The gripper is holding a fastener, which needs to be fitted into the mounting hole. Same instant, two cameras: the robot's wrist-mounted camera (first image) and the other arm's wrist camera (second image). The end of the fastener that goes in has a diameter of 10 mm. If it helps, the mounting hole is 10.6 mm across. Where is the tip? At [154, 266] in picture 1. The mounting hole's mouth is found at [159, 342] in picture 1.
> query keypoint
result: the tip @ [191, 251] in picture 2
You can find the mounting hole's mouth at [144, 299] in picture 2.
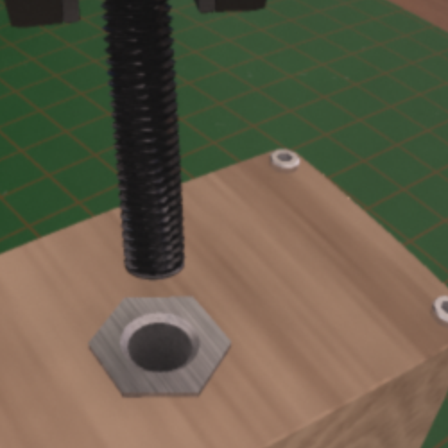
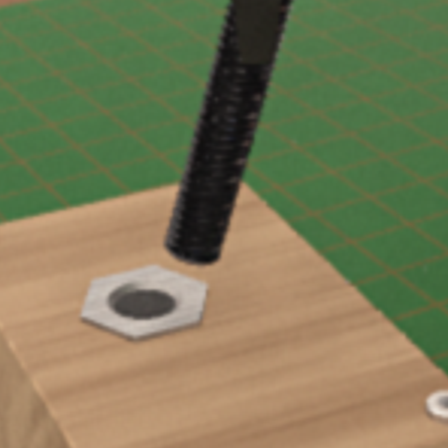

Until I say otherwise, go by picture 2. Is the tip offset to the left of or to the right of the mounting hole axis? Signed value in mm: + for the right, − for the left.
8.2
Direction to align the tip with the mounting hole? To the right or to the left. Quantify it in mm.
8.2 mm left
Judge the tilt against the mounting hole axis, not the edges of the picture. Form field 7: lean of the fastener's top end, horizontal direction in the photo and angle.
Right, 16°
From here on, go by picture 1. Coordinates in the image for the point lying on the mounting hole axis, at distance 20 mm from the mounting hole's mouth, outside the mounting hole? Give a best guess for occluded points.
[160, 251]
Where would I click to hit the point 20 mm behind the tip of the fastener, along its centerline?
[147, 148]
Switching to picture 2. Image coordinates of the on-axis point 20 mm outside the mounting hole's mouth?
[139, 193]
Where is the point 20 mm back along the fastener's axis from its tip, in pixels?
[221, 144]
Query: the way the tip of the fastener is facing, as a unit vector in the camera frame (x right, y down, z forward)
[-0.22, 0.85, 0.47]
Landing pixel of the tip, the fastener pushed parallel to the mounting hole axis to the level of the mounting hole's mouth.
[193, 299]
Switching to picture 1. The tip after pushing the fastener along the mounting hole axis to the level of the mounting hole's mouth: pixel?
[155, 305]
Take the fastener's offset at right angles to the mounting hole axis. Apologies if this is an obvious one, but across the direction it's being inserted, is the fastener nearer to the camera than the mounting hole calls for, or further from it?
further
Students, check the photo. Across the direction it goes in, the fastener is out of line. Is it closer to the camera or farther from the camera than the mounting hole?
Farther
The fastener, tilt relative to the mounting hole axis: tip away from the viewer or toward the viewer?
Toward
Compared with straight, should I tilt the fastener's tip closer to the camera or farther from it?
Farther from the camera.
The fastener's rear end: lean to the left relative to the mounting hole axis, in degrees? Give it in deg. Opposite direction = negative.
2
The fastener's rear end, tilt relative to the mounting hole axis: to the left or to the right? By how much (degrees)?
2° left
